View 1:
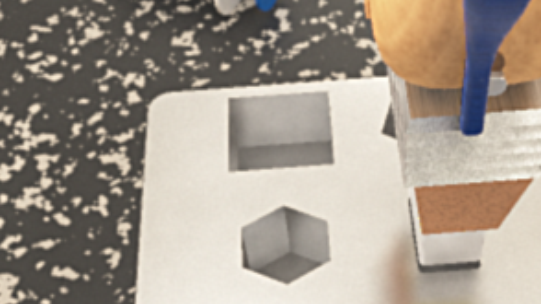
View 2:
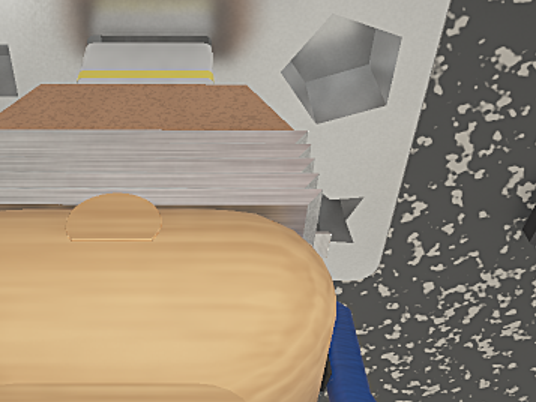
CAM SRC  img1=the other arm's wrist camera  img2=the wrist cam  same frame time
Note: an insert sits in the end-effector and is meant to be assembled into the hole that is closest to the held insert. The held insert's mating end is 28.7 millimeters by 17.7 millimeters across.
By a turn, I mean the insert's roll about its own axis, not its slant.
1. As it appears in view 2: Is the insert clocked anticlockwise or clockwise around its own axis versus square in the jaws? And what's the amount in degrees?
anticlockwise, 6.9°

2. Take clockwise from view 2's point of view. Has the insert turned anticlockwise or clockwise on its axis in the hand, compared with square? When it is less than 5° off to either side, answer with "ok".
anticlockwise

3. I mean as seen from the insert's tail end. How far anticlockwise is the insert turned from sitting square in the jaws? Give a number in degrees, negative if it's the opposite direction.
+6.9

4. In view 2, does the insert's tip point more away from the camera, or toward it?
away
